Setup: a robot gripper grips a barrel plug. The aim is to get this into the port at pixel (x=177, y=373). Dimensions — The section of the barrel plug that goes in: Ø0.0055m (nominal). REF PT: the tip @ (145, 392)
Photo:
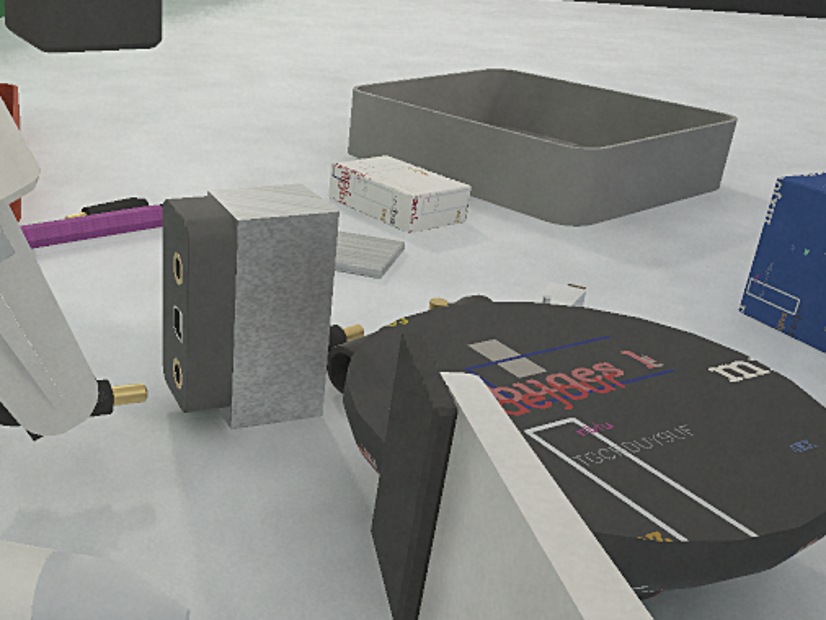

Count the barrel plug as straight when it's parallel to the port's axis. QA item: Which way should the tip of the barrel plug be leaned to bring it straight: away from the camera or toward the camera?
The tip should be leaned 6° toward the camera.

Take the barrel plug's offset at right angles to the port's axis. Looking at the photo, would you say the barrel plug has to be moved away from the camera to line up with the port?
Yes

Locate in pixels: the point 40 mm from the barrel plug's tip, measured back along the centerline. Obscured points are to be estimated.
(5, 409)

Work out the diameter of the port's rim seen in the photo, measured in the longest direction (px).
20 px

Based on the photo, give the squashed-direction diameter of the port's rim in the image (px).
5 px

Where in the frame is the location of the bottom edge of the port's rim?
(178, 383)

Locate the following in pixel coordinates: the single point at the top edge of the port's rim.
(176, 363)

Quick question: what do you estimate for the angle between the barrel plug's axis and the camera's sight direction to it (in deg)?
72 degrees

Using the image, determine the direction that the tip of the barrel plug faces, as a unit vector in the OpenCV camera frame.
[0.92, -0.10, 0.38]

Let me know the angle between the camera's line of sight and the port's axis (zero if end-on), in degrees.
76 degrees

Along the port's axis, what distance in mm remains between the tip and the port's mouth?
13.3 mm

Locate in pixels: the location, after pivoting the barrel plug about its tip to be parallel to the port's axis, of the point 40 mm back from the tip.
(3, 411)

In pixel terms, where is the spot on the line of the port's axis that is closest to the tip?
(134, 378)

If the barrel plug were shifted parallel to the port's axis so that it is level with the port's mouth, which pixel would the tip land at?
(190, 386)
